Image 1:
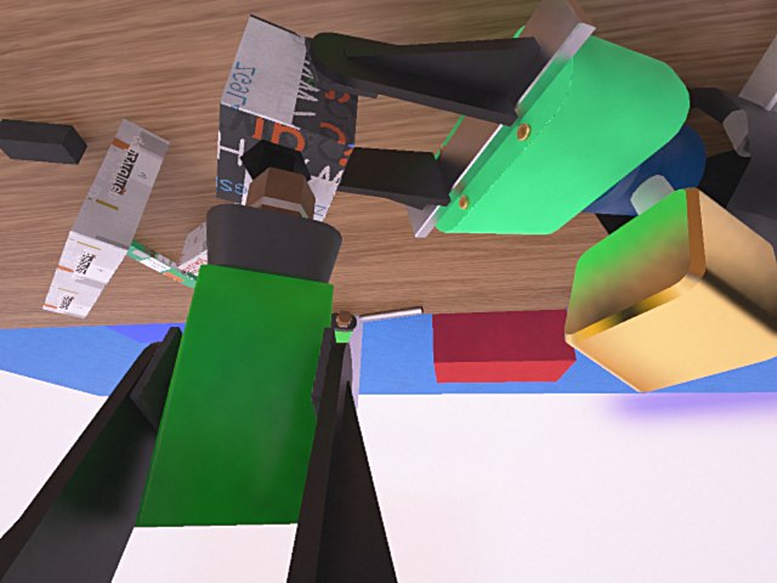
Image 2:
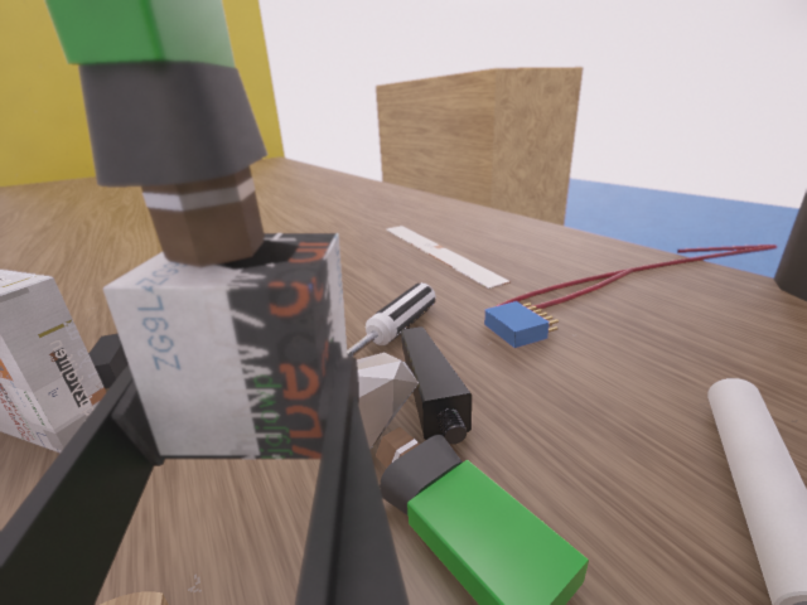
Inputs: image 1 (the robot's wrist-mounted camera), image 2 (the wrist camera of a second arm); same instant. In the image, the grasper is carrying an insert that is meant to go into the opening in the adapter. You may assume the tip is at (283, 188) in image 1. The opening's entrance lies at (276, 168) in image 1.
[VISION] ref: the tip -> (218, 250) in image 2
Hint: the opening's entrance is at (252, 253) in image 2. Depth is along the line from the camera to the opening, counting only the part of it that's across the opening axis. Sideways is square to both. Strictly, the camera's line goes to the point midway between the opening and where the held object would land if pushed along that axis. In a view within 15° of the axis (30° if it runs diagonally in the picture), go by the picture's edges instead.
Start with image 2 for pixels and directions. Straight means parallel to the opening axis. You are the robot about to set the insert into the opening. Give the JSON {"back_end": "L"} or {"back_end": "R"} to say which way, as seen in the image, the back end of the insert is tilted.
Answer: {"back_end": "L"}
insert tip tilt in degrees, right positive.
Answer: 3
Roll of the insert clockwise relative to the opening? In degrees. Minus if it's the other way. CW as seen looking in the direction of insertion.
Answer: -3
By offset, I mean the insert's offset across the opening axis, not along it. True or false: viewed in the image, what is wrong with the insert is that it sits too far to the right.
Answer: False
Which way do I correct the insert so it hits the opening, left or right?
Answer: right
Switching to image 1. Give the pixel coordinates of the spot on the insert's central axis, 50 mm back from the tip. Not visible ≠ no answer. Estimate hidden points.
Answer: (252, 385)
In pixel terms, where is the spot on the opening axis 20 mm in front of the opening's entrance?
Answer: (262, 233)
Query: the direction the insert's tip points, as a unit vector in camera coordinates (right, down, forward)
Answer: [0.01, -0.90, 0.44]
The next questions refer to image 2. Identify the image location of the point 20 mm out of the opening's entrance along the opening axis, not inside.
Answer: (233, 134)
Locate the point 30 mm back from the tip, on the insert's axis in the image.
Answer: (164, 50)
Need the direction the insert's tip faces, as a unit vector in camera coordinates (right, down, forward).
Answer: [0.05, 0.89, 0.46]
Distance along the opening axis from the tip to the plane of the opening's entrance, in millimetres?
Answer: 1 mm
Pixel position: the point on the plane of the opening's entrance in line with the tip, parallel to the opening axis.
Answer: (220, 258)
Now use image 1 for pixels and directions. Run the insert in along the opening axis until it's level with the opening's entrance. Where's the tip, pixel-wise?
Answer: (284, 185)
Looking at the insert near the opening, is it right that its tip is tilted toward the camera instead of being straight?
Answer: Yes
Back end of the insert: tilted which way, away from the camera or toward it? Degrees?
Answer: Away from the camera, 3°
